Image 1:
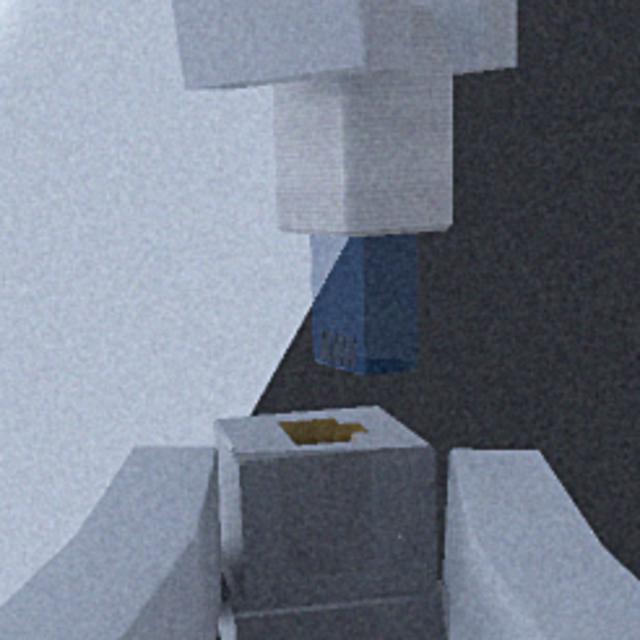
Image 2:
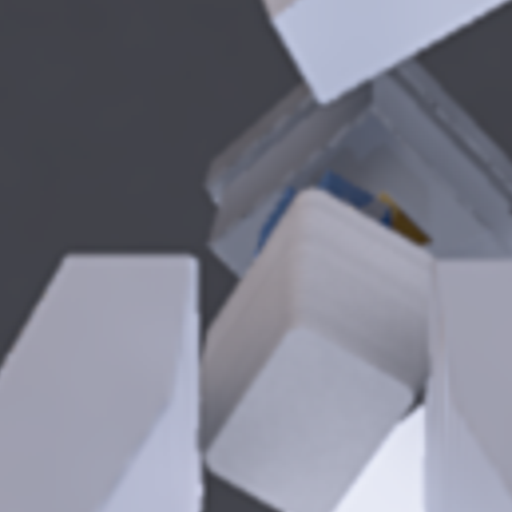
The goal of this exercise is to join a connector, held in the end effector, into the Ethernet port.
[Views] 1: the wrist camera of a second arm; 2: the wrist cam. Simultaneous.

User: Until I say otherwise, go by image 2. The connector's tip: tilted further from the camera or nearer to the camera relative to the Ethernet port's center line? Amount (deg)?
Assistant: 0.5 degrees further

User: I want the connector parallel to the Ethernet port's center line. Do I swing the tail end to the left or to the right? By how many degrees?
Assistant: 0.0 degrees

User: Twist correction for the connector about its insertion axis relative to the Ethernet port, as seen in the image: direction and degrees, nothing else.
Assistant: clockwise 16.1°

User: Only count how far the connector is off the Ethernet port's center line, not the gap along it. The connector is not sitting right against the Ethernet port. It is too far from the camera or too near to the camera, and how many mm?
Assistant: Too near to the camera, by 4.5 mm.

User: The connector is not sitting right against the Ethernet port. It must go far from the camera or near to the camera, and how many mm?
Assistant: Far from the camera, by 4.5 mm.

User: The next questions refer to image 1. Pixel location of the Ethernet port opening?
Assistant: (315, 431)

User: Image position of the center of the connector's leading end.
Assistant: (364, 365)

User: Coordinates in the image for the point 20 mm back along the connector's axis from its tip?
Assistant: (360, 184)

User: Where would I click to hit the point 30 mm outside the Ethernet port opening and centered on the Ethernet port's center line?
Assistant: (306, 161)

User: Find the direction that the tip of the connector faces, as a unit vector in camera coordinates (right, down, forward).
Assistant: [0.05, 0.98, 0.21]

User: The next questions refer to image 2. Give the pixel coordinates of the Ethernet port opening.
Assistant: (361, 254)

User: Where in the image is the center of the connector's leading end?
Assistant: (326, 236)

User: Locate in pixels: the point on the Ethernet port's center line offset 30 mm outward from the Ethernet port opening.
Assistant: (355, 397)

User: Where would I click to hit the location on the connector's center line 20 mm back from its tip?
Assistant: (317, 327)

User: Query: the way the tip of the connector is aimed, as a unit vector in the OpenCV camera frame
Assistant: [0.14, -0.34, 0.93]

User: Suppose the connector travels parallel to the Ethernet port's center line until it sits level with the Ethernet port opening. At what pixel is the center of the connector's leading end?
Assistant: (329, 208)

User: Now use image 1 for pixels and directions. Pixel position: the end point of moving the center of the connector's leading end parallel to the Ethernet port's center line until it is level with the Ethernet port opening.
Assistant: (365, 428)

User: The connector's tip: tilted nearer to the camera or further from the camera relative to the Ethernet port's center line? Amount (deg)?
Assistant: 0.3 degrees further
